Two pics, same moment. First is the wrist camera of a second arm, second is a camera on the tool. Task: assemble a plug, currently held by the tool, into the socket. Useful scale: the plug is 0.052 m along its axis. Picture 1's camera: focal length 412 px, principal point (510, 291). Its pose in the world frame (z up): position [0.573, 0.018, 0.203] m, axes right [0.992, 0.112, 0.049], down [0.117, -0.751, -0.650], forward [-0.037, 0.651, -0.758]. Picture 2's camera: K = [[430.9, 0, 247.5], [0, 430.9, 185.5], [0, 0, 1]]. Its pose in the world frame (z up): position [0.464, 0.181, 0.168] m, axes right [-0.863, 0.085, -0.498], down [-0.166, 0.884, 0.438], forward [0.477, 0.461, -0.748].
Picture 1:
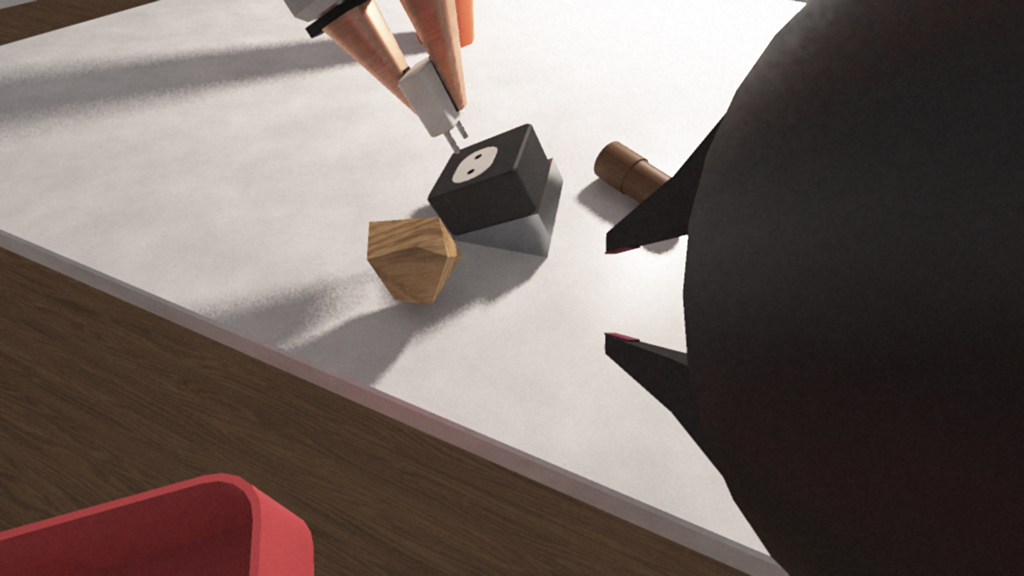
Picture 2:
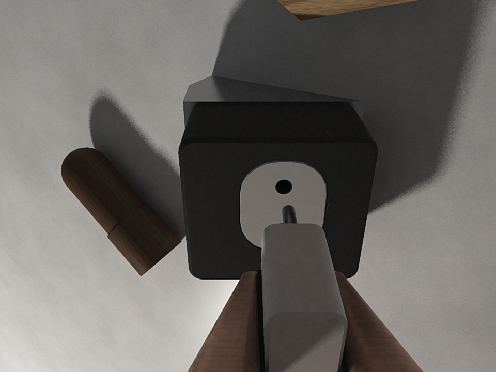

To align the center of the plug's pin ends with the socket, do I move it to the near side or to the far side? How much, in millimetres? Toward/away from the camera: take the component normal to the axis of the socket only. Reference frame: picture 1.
Far side, 0.2 mm

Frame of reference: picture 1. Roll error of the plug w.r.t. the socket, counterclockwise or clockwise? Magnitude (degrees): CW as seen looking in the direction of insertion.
0°
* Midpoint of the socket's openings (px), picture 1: (474, 164)
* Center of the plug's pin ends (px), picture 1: (462, 144)
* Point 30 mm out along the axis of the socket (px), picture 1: (451, 124)
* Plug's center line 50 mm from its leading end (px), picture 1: (418, 70)
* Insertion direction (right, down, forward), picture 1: [0.44, 0.66, 0.61]
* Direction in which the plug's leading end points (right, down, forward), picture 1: [0.44, 0.66, 0.61]
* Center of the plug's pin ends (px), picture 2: (286, 233)
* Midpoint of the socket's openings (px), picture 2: (282, 208)
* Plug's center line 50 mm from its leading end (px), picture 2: (303, 357)
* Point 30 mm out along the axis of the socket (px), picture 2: (289, 261)
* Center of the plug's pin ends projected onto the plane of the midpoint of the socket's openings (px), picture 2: (283, 208)
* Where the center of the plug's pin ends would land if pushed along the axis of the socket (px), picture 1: (473, 164)

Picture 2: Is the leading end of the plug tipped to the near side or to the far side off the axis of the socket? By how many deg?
0°
